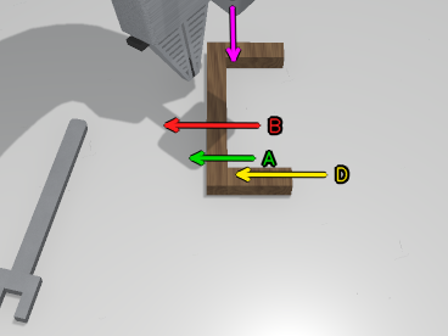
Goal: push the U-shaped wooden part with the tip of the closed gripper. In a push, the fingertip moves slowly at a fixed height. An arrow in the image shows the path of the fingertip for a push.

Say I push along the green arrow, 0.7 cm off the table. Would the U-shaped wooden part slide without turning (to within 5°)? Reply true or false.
false
